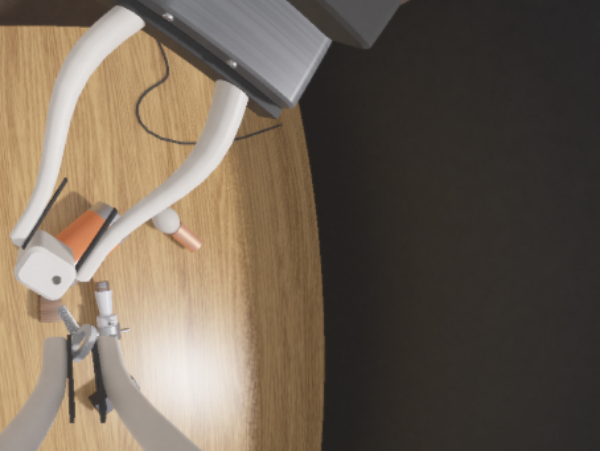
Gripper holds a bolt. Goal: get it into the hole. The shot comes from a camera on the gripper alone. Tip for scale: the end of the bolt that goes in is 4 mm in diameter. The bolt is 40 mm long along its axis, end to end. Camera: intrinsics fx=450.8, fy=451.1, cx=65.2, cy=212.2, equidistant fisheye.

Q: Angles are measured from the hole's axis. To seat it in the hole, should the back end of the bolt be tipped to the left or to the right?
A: left

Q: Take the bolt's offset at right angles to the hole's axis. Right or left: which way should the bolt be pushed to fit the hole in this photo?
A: It should be pushed to the left.

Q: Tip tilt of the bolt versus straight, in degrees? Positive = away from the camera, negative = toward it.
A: +7.9°

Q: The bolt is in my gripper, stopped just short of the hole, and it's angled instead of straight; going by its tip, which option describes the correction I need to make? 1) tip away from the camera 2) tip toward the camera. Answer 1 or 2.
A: 2

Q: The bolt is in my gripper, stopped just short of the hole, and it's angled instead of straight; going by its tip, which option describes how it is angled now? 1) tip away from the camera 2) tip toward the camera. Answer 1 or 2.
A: 1
